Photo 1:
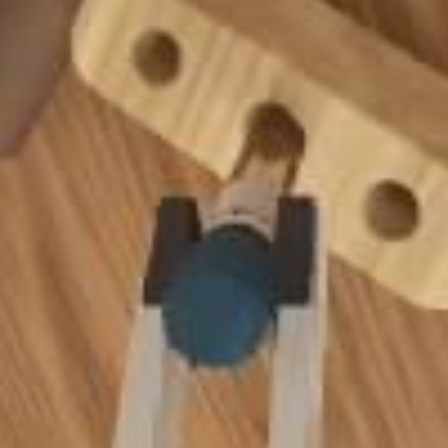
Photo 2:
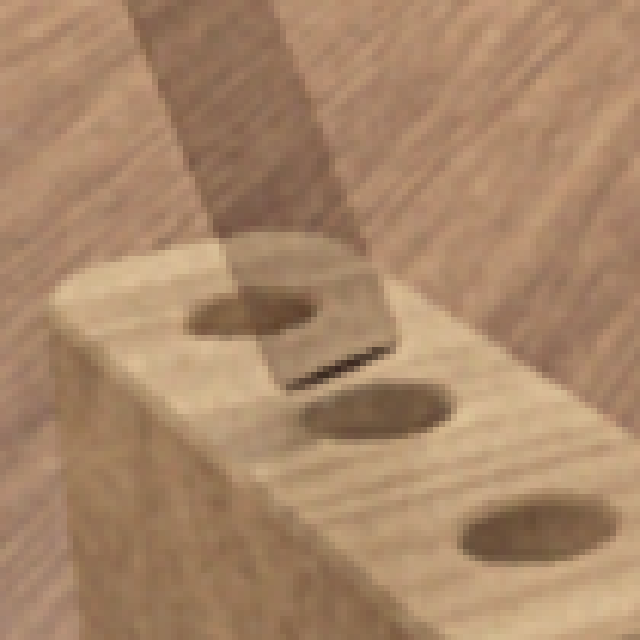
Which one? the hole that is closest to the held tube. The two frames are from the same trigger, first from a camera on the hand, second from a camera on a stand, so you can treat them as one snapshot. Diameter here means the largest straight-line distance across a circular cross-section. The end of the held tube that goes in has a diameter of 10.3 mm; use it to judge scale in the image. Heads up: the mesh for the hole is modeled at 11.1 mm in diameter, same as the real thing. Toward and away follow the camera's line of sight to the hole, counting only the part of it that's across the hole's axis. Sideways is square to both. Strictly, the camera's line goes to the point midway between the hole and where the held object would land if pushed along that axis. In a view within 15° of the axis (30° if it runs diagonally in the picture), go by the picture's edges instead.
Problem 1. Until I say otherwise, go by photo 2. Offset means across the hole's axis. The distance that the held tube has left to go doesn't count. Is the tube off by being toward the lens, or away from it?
Away from the lens, 2.3 mm.

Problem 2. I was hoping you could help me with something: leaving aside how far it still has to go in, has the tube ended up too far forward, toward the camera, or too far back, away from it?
back

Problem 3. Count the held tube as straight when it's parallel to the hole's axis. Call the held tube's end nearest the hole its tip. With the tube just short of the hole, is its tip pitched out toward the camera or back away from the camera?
Out toward the camera

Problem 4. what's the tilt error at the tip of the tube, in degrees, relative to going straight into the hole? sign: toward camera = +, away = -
+14°

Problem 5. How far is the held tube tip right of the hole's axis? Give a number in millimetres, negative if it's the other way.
-2.6
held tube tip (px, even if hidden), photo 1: (277, 138)
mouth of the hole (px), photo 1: (267, 131)
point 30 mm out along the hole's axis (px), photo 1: (182, 182)
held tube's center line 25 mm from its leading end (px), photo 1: (261, 183)
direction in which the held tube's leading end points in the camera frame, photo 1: [-0.04, -0.28, 0.96]
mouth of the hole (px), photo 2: (380, 410)
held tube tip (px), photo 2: (341, 368)
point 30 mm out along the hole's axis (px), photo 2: (347, 36)
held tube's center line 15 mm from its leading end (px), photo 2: (271, 187)
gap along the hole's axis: 2.9 mm
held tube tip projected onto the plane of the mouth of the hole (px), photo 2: (344, 403)
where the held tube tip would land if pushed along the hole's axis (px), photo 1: (285, 133)
